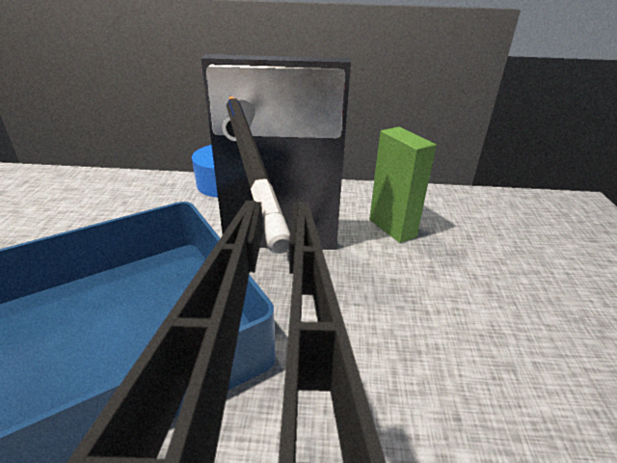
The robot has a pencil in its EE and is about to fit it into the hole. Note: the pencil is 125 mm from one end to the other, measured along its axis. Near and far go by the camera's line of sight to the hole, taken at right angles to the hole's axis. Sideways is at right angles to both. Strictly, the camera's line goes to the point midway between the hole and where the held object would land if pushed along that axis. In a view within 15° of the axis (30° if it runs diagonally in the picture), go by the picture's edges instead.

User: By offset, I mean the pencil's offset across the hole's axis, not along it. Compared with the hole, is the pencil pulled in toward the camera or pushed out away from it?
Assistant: Pulled in
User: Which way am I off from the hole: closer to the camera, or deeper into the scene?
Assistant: Closer to the camera.
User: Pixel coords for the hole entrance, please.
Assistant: (235, 128)
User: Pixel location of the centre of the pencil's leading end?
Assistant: (230, 96)
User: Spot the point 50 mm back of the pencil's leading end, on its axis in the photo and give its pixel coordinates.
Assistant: (244, 136)
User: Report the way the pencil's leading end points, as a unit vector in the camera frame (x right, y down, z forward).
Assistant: [-0.26, -0.59, 0.76]
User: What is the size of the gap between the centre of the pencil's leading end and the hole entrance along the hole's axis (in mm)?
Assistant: 5 mm
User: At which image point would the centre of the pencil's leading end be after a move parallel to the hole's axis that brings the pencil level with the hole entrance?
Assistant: (232, 94)
